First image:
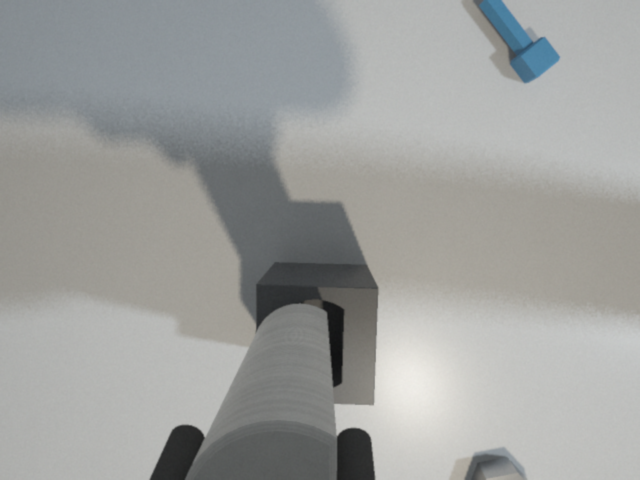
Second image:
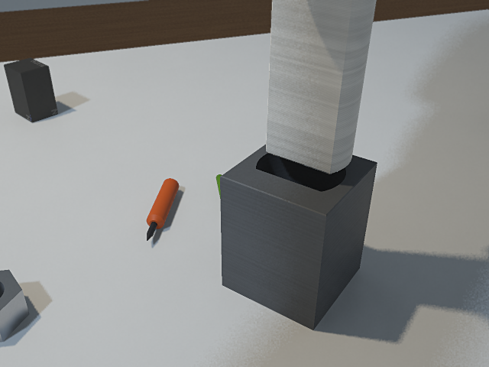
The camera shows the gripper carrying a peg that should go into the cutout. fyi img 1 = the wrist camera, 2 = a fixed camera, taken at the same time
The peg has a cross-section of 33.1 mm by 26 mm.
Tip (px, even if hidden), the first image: [299, 348]
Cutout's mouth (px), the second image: [300, 168]
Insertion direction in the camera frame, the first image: [0.03, -0.10, 0.99]
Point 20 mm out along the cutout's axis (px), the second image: [304, 121]
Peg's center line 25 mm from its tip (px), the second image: [314, 94]
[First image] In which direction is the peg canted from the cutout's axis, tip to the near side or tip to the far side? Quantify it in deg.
2 deg to the far side
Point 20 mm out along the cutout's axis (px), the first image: [313, 365]
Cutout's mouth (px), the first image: [315, 345]
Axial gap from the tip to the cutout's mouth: 3.9 mm
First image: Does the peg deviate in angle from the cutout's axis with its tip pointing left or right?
Left
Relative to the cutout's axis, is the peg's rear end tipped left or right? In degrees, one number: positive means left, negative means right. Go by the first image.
-2
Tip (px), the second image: [308, 154]
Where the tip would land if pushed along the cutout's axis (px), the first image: [300, 345]
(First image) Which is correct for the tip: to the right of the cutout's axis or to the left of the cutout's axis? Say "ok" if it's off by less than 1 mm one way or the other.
Left
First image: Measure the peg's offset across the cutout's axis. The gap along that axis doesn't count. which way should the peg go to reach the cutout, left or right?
right
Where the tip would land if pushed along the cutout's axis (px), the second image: [307, 162]
